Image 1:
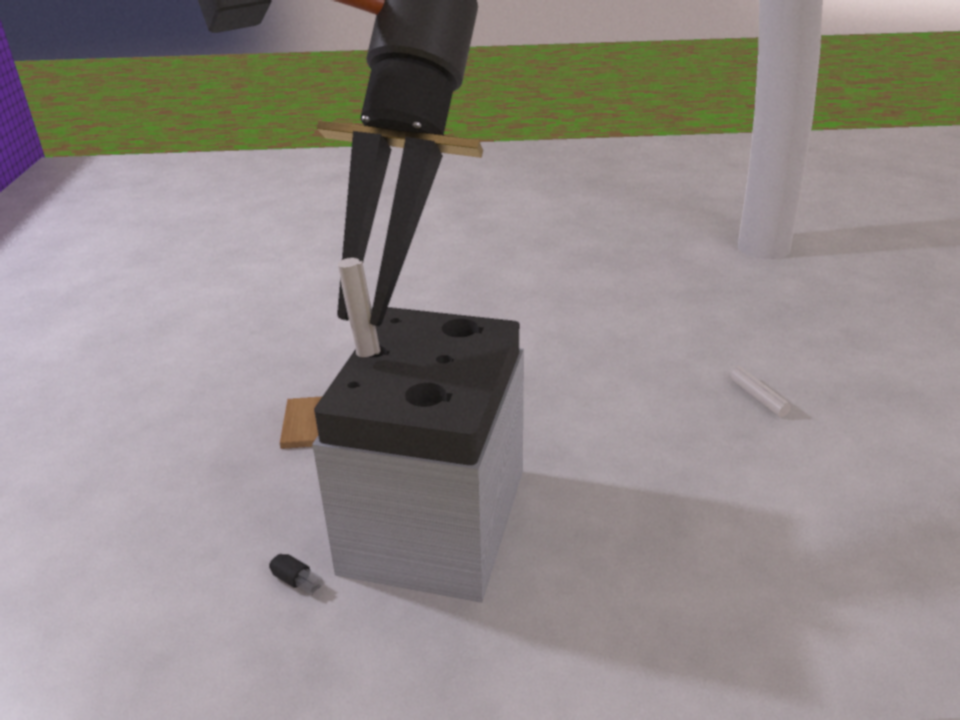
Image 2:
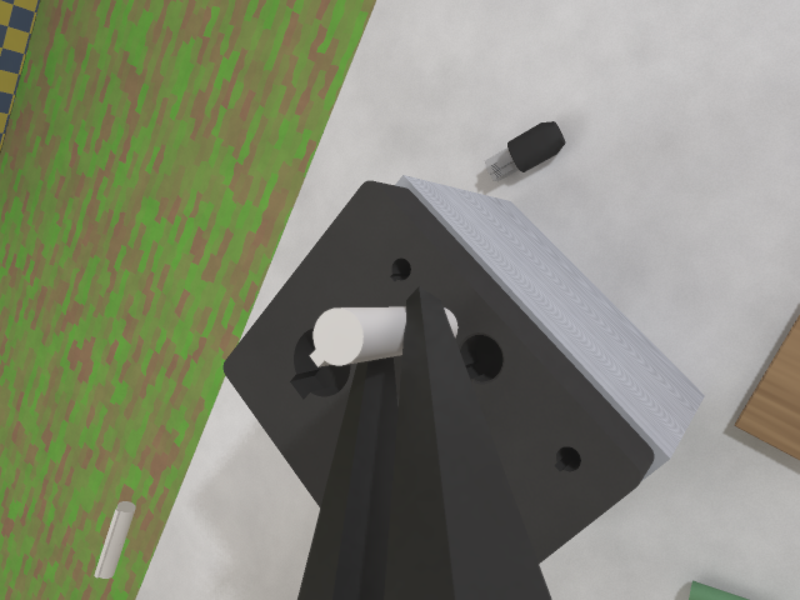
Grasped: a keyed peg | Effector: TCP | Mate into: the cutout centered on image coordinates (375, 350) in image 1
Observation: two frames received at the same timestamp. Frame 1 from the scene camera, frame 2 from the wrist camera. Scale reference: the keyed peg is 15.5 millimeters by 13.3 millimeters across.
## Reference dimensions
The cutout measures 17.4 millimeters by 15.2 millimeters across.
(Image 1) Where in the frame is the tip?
[366, 351]
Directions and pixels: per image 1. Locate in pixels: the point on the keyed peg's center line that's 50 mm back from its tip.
[352, 282]
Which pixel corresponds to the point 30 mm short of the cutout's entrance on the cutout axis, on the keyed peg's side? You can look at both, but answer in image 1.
[371, 312]
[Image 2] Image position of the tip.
[438, 327]
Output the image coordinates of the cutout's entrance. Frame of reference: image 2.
[479, 358]
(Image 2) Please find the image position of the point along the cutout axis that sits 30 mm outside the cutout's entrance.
[438, 371]
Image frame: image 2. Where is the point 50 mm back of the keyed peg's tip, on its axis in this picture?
[365, 334]
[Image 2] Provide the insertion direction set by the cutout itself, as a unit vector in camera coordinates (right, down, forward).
[0.49, -0.04, 0.87]
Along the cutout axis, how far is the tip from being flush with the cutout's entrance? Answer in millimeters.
8.7 mm
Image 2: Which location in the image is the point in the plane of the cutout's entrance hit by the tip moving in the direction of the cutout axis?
[449, 325]
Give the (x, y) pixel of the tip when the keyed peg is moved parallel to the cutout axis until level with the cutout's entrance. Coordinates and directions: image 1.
[367, 362]
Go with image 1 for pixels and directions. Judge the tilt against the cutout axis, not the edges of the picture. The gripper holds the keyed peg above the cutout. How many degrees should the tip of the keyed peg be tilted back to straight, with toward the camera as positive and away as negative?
-3°
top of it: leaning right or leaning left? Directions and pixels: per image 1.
left
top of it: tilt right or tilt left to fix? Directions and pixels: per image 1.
right
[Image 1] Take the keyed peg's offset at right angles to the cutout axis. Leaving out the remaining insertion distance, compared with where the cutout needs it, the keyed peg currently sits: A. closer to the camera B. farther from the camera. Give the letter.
A
